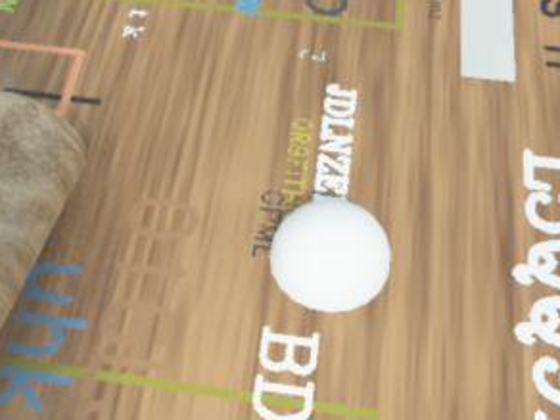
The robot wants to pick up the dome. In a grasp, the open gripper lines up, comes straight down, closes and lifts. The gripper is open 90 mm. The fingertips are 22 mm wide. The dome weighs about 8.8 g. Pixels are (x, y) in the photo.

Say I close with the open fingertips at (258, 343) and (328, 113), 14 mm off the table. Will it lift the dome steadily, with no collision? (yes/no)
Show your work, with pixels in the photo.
Way in: clear.
The fingers overlap it by 5 mm from their tips.
They meet a corner or a slope.
That's too steep for friction to hold.
Answer: no
